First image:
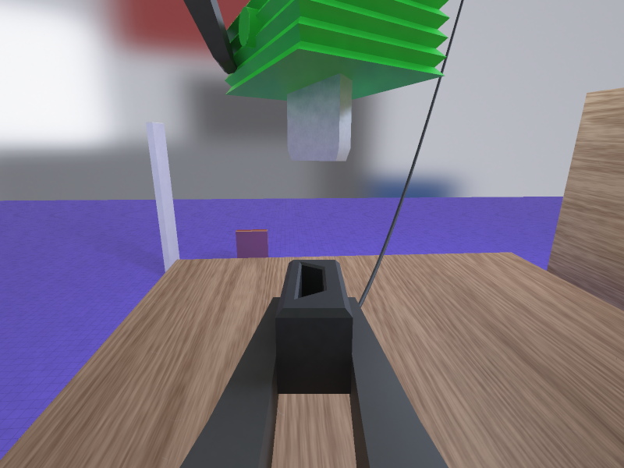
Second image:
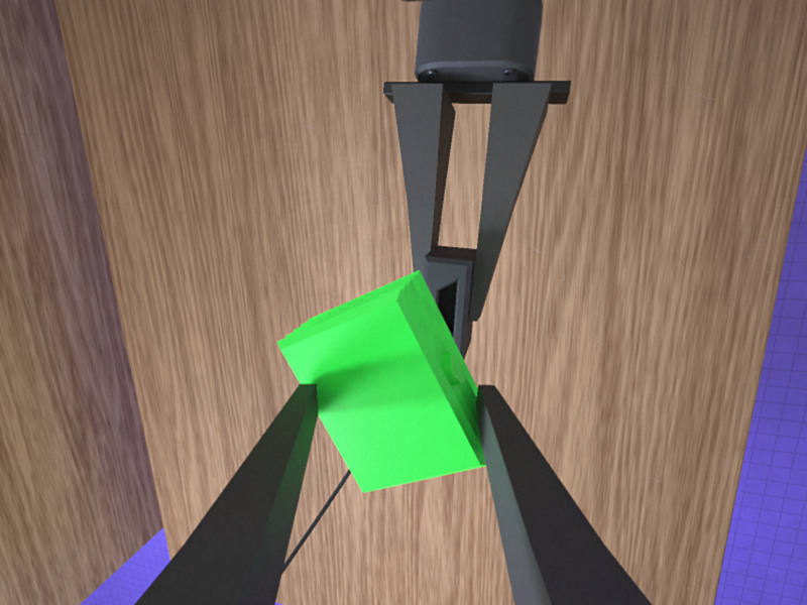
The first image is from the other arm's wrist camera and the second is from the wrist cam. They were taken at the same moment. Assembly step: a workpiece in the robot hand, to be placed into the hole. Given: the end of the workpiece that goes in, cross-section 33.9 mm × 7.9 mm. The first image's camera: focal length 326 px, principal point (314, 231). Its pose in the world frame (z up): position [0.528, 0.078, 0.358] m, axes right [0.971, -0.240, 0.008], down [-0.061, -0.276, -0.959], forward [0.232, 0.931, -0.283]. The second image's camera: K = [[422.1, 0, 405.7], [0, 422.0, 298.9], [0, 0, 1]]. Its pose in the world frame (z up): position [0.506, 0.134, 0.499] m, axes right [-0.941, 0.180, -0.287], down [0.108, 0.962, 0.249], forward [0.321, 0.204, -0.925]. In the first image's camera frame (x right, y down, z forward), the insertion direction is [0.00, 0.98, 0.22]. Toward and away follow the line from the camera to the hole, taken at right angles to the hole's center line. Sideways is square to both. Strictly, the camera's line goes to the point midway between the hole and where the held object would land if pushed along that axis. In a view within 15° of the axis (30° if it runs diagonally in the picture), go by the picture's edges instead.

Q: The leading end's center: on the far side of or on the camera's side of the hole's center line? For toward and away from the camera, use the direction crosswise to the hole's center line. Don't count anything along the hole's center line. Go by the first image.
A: Camera's side
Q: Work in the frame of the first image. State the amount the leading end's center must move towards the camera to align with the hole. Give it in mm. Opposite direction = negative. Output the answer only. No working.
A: -3.6
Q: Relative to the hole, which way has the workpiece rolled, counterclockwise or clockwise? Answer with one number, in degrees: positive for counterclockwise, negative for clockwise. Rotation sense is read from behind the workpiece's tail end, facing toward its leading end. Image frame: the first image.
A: +30
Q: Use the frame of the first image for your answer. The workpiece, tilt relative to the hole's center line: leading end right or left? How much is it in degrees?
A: 0°
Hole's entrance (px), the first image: (311, 277)
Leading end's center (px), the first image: (320, 160)
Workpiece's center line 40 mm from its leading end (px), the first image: (321, 27)
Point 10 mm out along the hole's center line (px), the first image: (311, 251)
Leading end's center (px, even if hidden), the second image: (417, 343)
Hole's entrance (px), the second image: (445, 315)
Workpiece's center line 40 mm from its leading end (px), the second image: (382, 397)
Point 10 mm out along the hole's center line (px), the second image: (441, 323)
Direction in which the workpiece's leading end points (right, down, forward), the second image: [0.29, -0.31, 0.91]
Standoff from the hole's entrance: 42.4 mm
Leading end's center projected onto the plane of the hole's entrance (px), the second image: (440, 307)
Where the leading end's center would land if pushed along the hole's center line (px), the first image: (319, 280)
